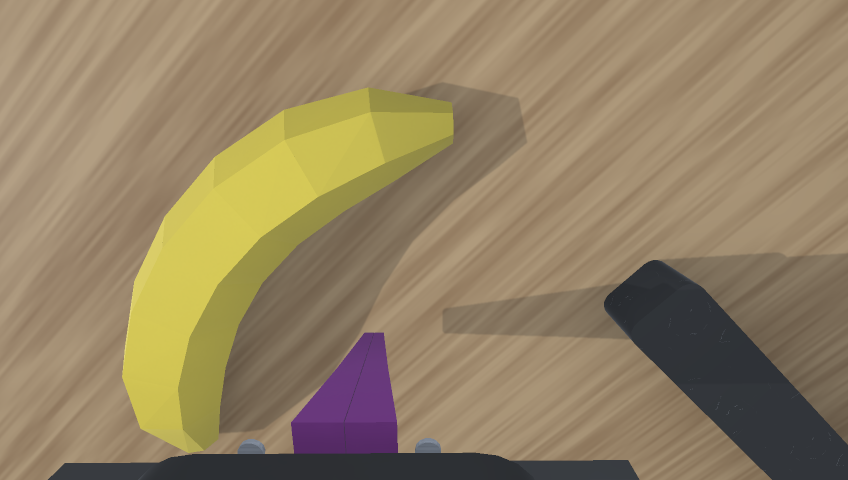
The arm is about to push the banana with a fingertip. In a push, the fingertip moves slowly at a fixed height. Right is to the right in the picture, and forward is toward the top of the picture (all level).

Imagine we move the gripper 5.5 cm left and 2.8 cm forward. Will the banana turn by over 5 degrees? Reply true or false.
true
